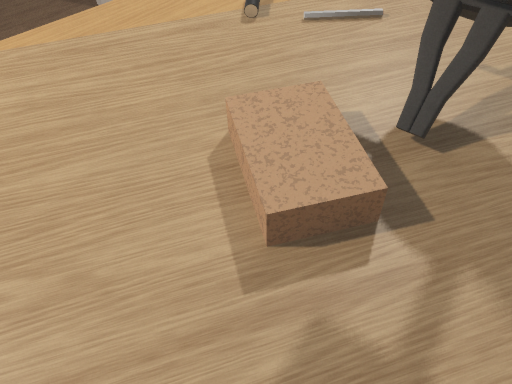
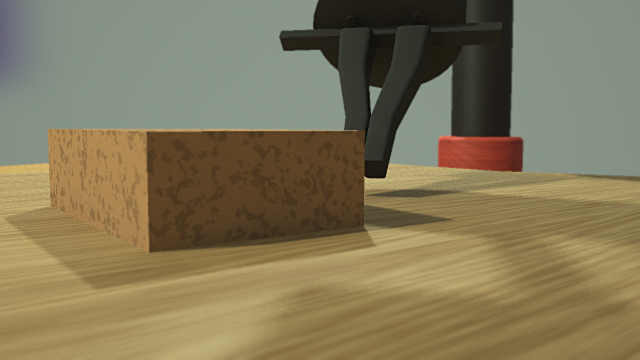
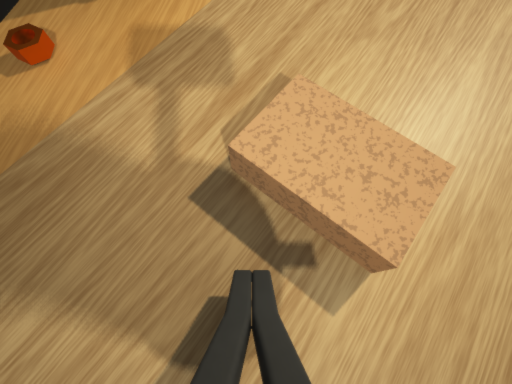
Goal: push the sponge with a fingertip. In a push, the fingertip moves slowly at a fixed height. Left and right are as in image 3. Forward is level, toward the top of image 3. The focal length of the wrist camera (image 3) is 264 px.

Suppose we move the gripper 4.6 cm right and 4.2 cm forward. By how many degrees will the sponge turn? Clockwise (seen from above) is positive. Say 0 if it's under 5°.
-15

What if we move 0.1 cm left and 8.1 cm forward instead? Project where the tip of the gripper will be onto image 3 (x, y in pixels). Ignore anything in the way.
(250, 146)

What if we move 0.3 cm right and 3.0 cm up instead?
(259, 275)
